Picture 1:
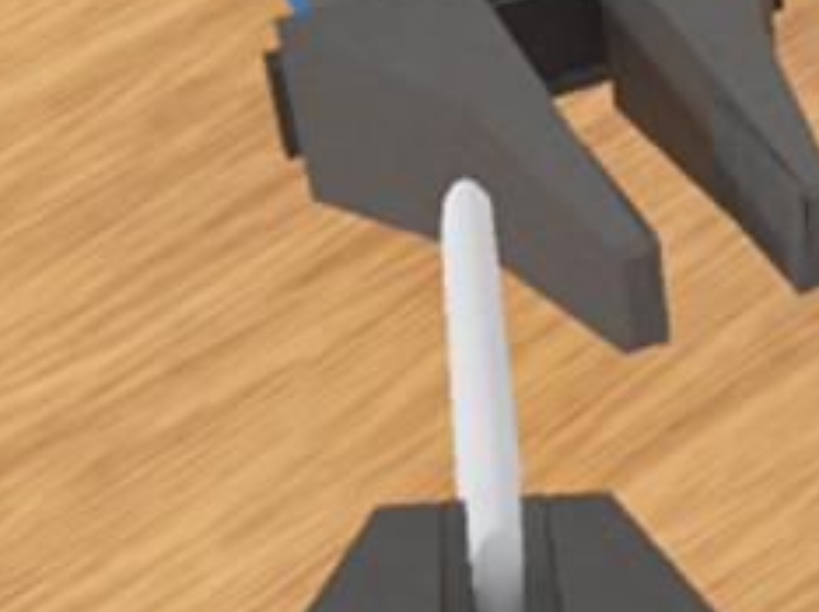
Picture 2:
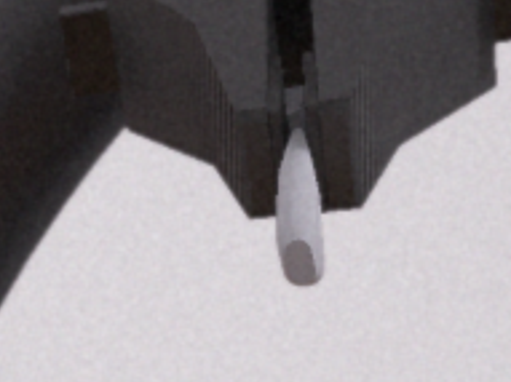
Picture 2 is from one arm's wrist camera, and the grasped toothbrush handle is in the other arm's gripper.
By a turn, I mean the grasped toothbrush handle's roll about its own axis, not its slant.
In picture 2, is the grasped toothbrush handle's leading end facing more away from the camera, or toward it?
toward
